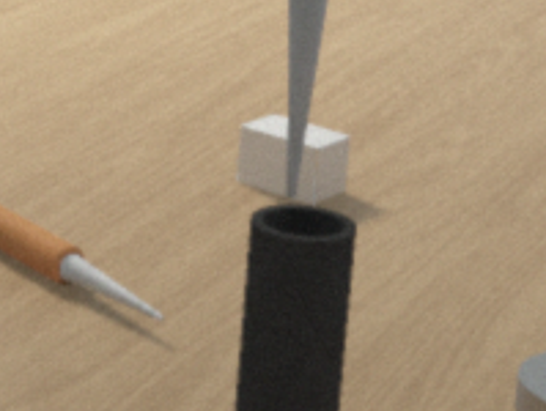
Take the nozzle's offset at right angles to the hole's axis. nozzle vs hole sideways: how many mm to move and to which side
2.5 mm, right
